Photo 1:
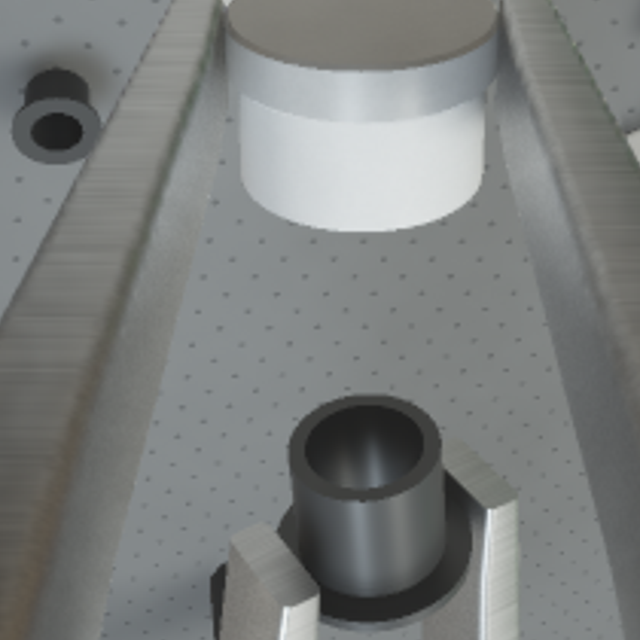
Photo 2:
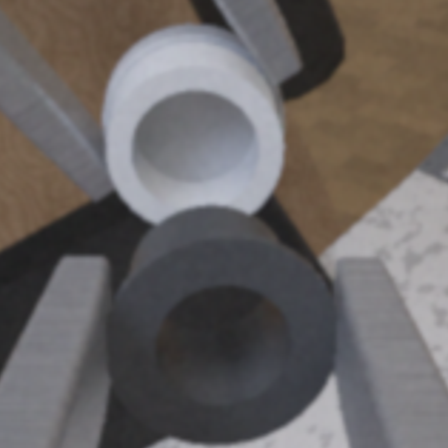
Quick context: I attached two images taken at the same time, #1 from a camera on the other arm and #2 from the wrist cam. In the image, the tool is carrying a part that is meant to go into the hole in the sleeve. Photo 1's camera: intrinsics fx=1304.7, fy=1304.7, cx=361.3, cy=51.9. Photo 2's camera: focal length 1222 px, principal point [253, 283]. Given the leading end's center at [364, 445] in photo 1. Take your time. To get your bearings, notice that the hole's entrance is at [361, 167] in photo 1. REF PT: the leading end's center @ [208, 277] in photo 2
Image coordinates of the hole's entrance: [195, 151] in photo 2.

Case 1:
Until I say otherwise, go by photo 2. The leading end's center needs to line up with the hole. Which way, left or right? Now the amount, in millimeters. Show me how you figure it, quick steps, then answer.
Leading end at [208, 277], hole at [195, 151]
Gap along the axis ≈ 50.9 mm
Pushed straight in, it lands at [202, 158]
Its miss has a component of 7.3 px right
Scale that way ≈ 5.24 px/mm
Offset = 7.3 / 5.24 = 1.4 mm
Answer: 1.4 mm left

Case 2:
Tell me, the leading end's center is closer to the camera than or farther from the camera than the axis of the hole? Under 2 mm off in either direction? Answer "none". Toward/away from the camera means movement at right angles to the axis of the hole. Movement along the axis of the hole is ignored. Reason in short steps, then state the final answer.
Photo 2: leading end at [208, 277], hole at [195, 151]
Photo 1: leading end at [364, 445], hole at [361, 167]
Let g be the gap along the axis, d the offset away from photo 2's camera, and s the offset to the right in photo 2
s ≈ 1.4 mm
In photo 2 it looks 19.3 mm out along the axis: 0.35 g + 0.94 d - 0.01 s = 19.3
In photo 1 it looks 43.5 mm out along the axis: 0.87 g - 0.41 d - 0.26 s = 43.5
Solving: g = 51.1 mm, d = 1.5 mm
Answer: none

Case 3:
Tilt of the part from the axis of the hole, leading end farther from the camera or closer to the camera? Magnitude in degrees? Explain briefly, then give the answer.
Leading end at [208, 277]
20 mm back along its center line: [221, 338]
If it were straight, that would be at [212, 341]
The difference has a component of 2.1 px closer to the camera
At about 6.23 px/mm, that's 2.1 / 6.23 = 0.3 mm
Its back end leans asin(0.3 / 20) = 1° that way, so its leading end points farther from the camera
Answer: 1 degree farther
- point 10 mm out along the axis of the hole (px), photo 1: [361, 229]
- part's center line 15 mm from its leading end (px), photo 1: [370, 516]
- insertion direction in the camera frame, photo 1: [0.00, -0.91, -0.41]
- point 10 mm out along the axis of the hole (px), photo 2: [195, 171]
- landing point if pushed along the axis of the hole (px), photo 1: [364, 161]

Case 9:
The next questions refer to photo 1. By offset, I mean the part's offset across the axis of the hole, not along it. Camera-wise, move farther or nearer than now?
Nearer
